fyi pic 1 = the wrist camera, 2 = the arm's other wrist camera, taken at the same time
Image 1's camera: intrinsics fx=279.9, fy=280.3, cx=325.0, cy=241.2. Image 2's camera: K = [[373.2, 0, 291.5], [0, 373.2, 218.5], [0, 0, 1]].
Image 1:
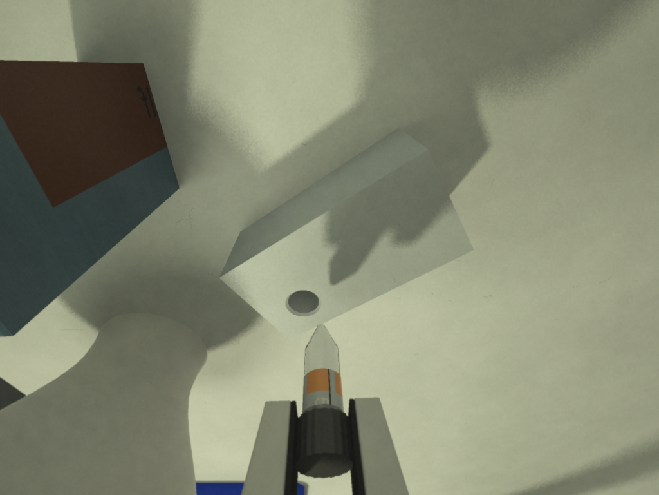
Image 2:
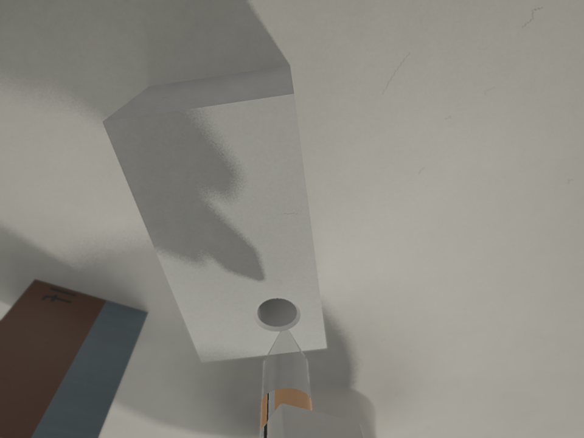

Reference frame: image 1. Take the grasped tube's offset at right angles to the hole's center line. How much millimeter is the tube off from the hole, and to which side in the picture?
6.1 mm to the right

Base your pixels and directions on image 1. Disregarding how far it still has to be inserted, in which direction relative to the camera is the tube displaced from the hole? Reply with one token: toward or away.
toward

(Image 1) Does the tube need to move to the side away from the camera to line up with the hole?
Yes

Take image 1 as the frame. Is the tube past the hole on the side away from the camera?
No
